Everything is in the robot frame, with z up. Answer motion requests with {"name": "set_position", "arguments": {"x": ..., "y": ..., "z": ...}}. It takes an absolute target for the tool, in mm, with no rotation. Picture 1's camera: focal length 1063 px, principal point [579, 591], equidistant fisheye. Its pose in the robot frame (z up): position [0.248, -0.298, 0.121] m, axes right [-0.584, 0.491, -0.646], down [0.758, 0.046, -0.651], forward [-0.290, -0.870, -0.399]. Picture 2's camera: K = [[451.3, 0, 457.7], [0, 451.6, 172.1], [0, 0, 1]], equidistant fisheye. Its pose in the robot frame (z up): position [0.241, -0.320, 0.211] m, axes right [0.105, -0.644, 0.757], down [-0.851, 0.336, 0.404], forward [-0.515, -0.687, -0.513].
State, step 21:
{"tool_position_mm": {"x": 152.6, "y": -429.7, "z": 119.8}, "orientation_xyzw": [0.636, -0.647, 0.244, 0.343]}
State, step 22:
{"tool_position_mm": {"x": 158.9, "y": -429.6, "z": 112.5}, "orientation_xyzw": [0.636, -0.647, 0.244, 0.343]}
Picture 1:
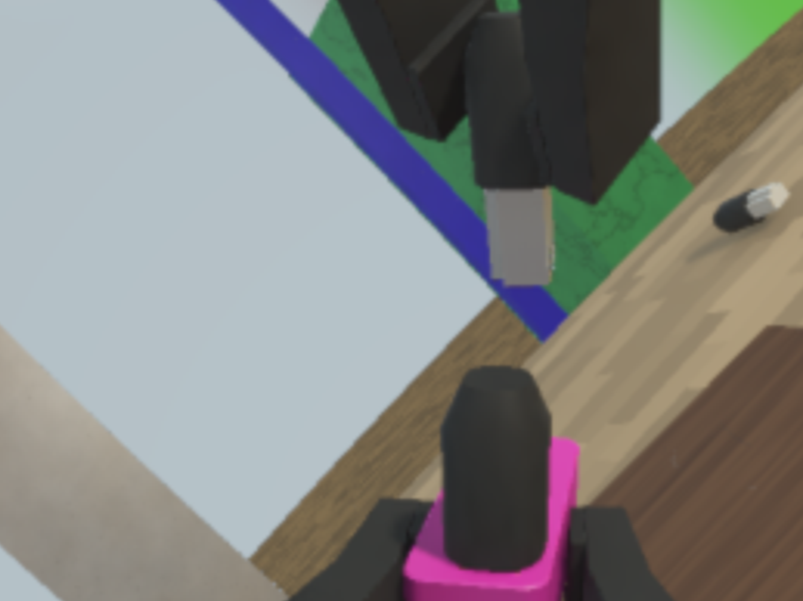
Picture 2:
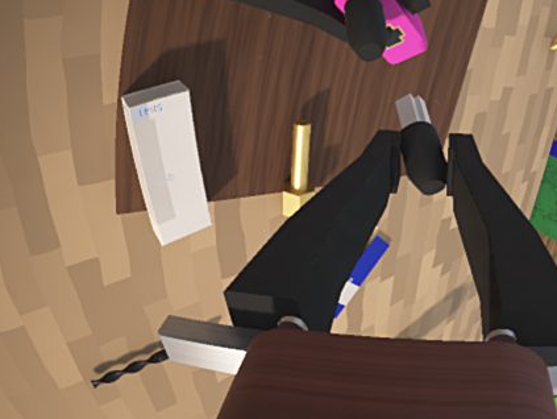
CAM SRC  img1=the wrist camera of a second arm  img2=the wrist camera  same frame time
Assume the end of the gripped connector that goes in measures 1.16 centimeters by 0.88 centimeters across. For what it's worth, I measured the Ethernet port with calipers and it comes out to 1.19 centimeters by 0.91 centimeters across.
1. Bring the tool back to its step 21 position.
{"name": "set_position", "arguments": {"x": 152.6, "y": -429.7, "z": 119.8}}
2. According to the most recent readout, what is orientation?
[0.636, -0.647, 0.244, 0.343]
